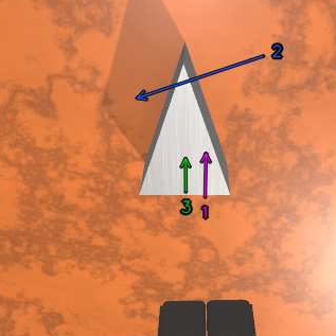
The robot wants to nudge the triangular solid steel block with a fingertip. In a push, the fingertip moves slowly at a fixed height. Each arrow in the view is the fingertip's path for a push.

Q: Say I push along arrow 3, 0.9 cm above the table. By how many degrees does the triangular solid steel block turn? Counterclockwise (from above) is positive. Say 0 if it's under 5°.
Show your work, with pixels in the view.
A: The push goes from [185, 191] to [185, 158].
In the view, it goes mostly up.
The center of mass is at [185, 140]. Projected to the push's height, it's at [185, 132].
The push's line passes through the center of mass.
Pushing up, through the center of mass, slides it with almost no turn.
Answer: 0
